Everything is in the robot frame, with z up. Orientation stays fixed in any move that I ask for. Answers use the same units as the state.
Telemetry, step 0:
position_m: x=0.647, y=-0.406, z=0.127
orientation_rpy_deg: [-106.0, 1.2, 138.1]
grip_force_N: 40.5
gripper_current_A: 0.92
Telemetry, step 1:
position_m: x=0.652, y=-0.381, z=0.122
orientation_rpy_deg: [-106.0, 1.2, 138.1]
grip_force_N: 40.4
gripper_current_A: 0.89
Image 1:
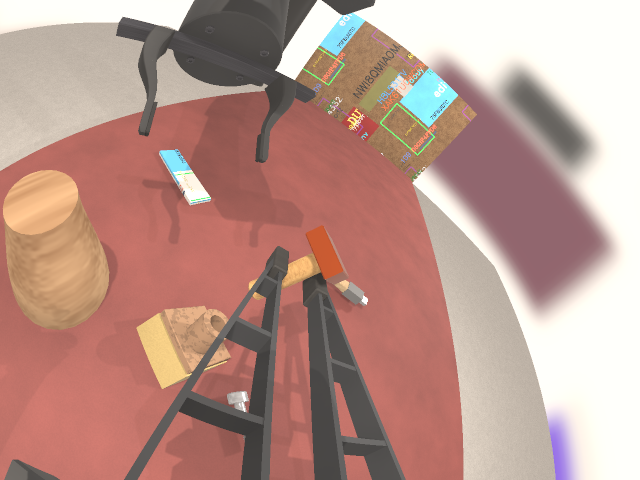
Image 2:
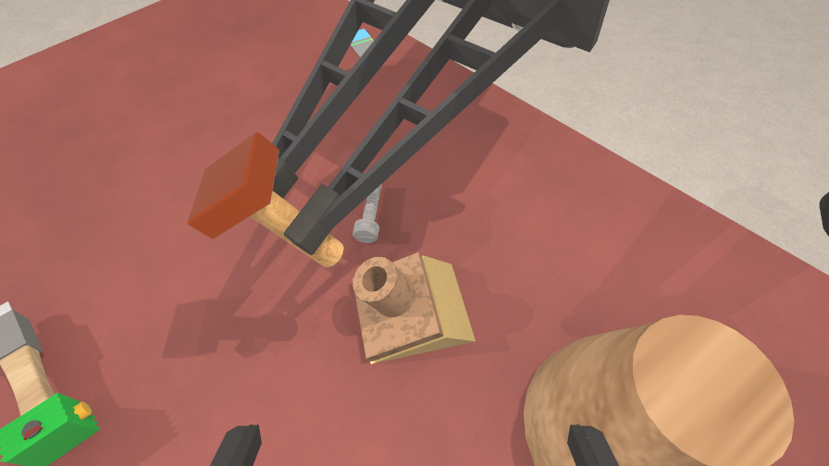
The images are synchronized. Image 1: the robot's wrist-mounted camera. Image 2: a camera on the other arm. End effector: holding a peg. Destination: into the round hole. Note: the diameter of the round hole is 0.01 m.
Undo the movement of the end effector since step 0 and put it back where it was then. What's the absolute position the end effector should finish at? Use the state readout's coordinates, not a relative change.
x=0.647, y=-0.406, z=0.127
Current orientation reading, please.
[-106.0, 1.2, 138.1]
